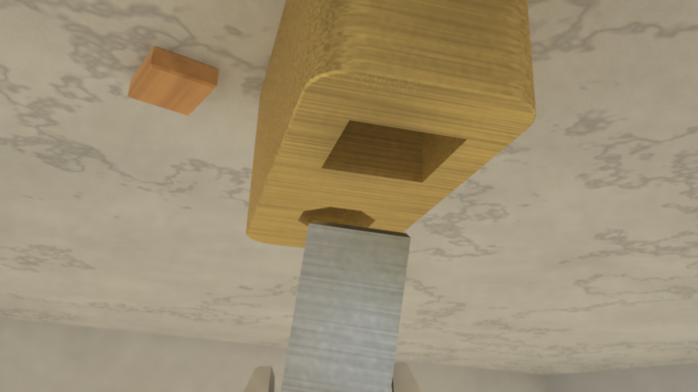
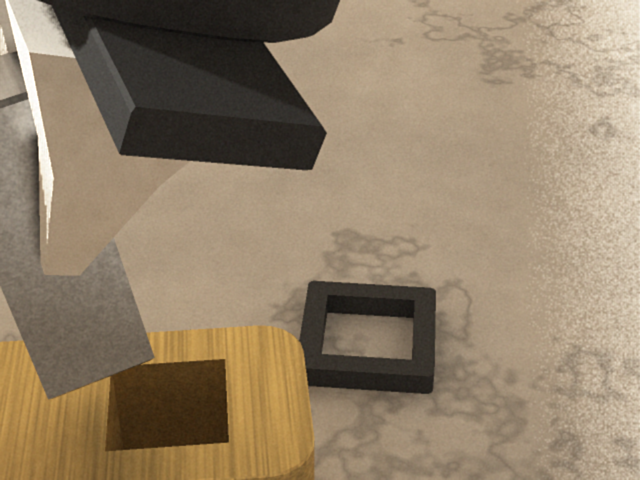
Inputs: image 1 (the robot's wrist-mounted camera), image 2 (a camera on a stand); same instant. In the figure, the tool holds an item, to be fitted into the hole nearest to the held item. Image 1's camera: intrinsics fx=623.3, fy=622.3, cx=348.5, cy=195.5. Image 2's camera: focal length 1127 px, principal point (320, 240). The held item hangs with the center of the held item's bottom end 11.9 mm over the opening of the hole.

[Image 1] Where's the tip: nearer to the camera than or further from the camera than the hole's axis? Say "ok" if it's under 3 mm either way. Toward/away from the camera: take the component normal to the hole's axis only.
Further
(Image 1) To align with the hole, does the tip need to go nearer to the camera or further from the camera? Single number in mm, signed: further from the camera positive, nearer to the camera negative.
-11.1
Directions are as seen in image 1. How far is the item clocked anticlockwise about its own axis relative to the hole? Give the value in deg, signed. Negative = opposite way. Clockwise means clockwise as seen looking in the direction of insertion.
17
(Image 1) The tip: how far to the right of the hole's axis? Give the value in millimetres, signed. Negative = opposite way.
-5.0
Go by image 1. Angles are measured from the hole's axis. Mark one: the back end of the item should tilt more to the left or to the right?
right
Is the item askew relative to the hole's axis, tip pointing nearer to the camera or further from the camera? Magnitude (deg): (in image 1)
9° nearer
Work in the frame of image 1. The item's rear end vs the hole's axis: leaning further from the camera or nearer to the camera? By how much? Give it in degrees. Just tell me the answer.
9° further
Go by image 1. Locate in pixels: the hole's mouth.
(389, 154)
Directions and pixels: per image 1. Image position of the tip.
(361, 234)
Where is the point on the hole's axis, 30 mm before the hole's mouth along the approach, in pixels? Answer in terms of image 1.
(386, 318)
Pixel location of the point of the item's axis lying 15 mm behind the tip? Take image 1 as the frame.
(349, 311)
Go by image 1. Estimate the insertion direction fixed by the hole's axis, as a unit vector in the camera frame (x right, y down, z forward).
[0.04, -0.93, 0.36]
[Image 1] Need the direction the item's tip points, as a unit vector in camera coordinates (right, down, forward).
[0.15, -0.97, 0.21]
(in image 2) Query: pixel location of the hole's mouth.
(167, 403)
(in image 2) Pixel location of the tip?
(91, 352)
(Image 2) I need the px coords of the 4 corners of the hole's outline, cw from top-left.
(111, 366), (225, 358), (229, 442), (104, 451)
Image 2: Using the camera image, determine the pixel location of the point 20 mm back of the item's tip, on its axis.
(56, 258)
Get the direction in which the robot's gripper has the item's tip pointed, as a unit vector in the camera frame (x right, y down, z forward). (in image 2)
[0.18, 0.82, 0.55]
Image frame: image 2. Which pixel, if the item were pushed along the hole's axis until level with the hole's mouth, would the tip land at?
(100, 401)
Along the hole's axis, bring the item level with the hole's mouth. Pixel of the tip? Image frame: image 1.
(363, 177)
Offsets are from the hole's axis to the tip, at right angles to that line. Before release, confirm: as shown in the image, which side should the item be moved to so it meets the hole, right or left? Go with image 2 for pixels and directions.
Right
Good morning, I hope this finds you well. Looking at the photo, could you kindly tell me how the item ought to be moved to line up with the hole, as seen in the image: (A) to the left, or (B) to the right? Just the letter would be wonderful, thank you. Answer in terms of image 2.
B
